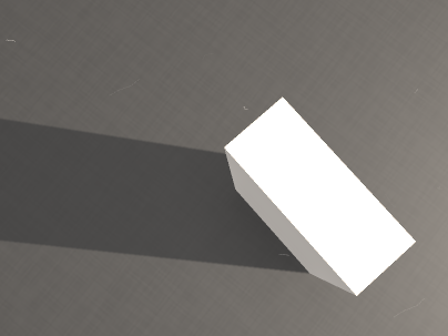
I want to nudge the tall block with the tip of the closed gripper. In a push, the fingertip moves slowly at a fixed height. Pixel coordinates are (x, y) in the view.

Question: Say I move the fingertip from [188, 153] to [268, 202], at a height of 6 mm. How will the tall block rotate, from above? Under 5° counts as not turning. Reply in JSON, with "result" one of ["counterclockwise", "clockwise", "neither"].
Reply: {"result": "neither"}
